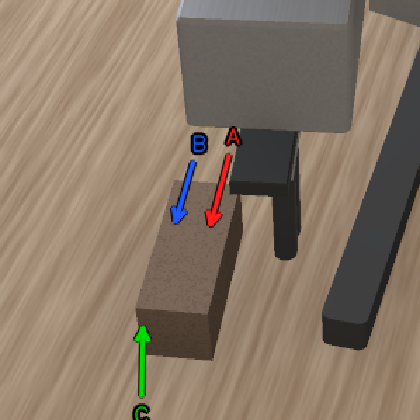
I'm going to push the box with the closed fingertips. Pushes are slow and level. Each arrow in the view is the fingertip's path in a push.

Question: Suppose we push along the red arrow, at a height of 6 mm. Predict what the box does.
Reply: It slides along with almost no turn.
